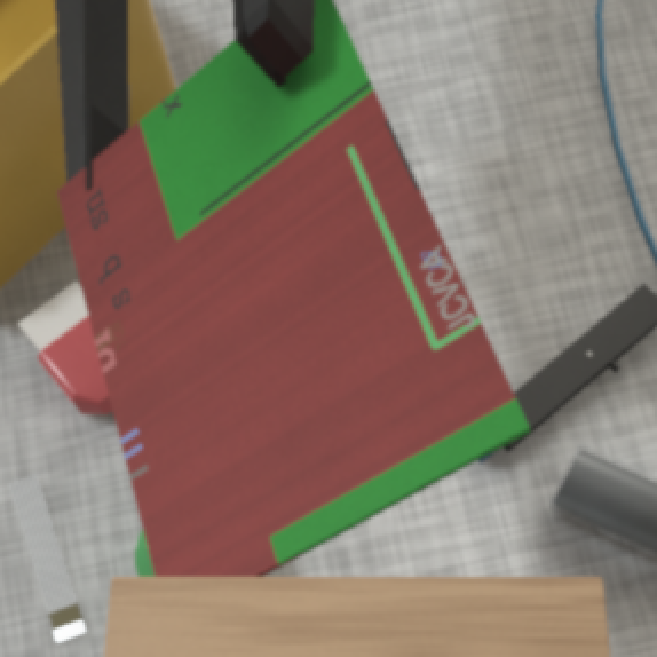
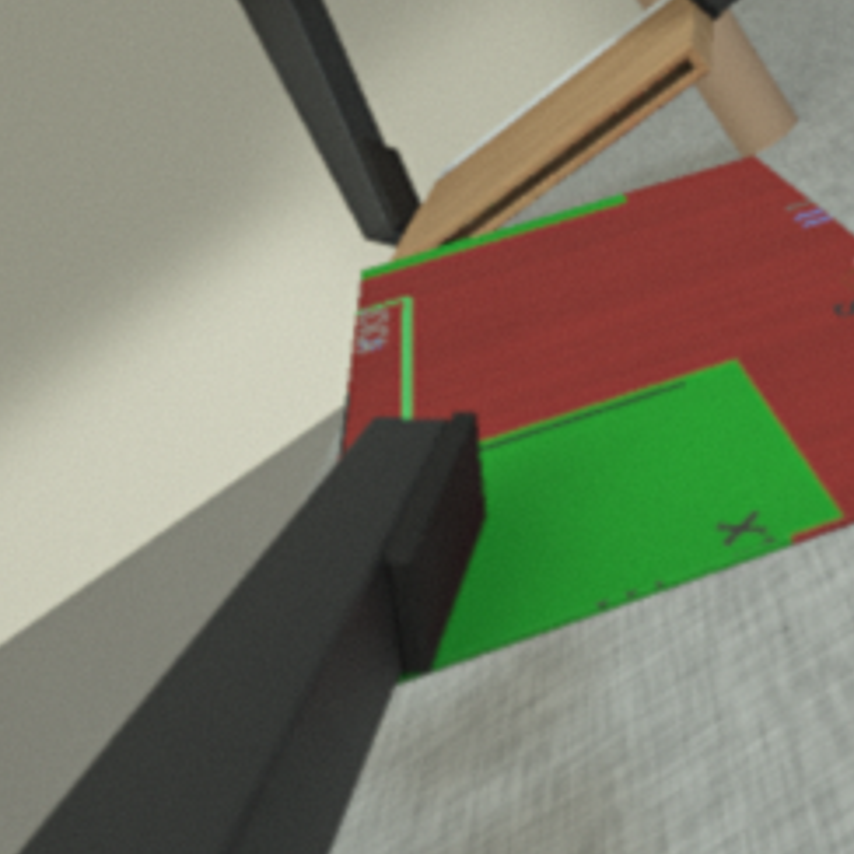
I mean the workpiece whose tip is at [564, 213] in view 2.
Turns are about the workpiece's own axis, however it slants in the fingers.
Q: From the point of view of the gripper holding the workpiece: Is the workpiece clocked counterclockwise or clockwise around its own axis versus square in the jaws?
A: Counterclockwise
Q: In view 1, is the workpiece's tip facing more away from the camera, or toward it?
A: Toward
